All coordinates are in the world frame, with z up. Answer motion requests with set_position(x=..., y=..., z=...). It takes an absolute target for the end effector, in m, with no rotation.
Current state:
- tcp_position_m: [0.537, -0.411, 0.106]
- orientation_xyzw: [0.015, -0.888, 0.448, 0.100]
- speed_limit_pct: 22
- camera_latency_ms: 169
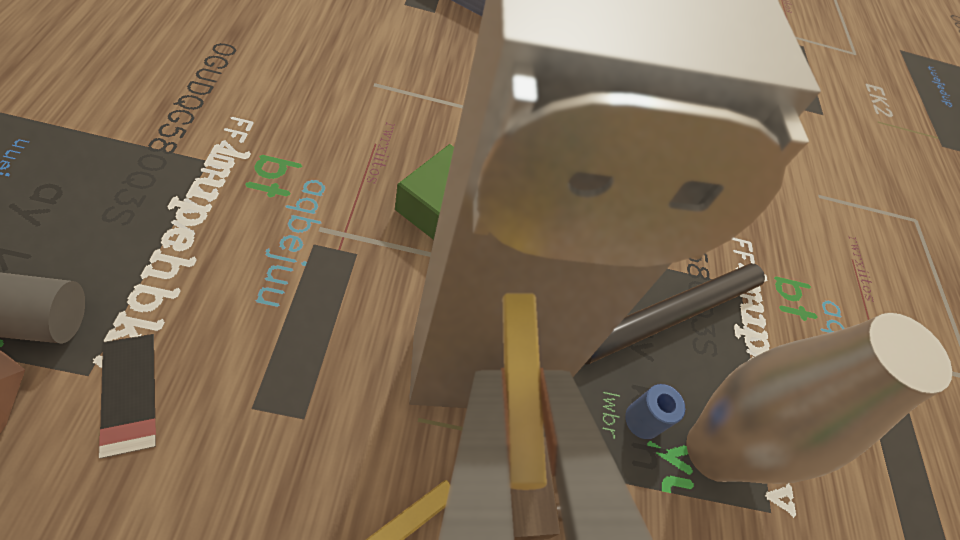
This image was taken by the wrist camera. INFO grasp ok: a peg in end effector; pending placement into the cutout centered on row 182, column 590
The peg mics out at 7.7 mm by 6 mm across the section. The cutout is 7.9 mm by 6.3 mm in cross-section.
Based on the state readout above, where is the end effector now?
[0.537, -0.411, 0.106]
